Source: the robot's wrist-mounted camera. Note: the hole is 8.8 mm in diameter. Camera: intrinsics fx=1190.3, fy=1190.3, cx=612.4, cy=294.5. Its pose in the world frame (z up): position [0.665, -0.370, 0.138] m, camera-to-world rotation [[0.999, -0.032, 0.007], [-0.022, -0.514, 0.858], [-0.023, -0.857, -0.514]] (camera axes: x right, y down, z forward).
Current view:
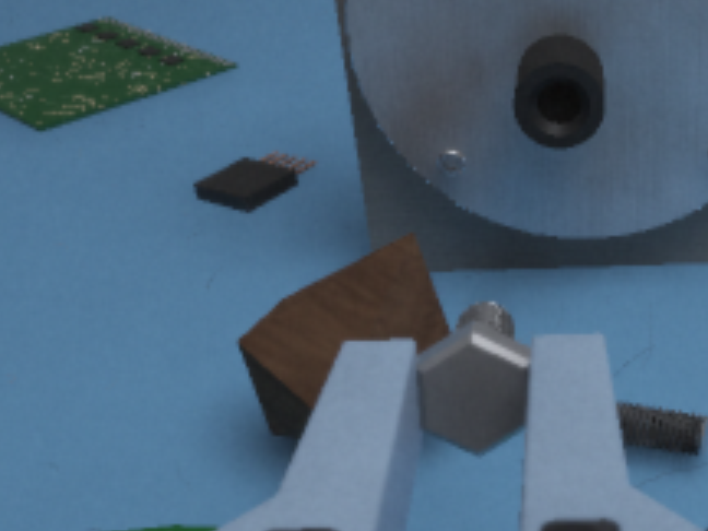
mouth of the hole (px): x=559, y=106
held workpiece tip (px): x=485, y=329
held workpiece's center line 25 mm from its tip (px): x=476, y=388
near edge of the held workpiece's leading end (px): x=487, y=301
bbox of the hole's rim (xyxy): [537, 85, 581, 127]
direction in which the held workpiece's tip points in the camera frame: [-0.06, -0.23, 0.97]
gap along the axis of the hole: 8.7 cm
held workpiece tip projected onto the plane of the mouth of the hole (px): x=516, y=88
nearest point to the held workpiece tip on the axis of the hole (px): x=548, y=353
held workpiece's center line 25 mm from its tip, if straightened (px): x=470, y=448
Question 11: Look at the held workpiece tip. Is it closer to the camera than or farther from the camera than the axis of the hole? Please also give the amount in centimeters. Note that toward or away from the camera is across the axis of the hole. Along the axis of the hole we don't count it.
closer, 0.3 cm
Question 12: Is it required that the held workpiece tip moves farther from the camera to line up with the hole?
yes
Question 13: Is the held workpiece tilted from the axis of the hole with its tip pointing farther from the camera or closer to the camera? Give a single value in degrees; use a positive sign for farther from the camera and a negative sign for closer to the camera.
18
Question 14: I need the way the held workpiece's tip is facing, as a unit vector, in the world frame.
[-0.05, 0.95, -0.30]
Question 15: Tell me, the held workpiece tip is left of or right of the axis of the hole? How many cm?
left, 0.9 cm
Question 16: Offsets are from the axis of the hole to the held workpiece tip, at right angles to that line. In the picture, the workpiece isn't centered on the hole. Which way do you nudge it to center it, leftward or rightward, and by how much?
Rightward, 9 mm
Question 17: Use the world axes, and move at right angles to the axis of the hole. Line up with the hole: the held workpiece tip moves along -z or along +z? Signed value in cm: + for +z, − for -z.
-0.4
